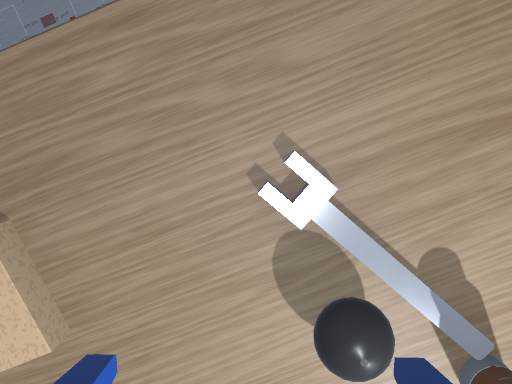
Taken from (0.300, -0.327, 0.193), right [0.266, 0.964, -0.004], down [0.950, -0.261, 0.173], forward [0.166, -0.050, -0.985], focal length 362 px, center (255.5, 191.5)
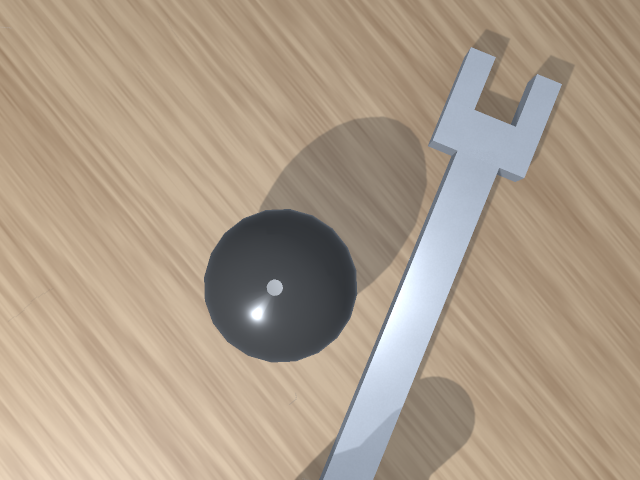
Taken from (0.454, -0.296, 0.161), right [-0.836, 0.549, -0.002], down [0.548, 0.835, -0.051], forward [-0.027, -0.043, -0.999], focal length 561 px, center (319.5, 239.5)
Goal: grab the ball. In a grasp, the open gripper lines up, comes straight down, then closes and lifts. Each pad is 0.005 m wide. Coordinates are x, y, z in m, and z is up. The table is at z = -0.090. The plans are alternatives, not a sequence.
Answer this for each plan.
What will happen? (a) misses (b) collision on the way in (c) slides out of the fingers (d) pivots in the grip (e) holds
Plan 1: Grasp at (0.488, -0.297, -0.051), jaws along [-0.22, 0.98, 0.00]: c
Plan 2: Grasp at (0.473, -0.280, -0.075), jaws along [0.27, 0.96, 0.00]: b
